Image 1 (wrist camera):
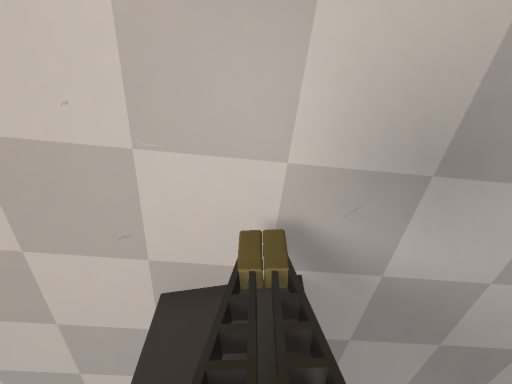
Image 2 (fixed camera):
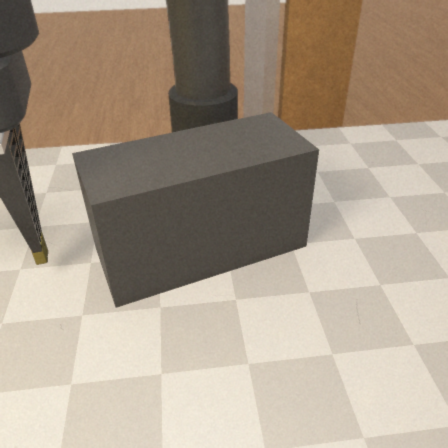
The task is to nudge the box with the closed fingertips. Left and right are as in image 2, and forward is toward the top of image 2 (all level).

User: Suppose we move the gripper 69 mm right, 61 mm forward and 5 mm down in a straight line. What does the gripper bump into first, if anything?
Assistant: The box
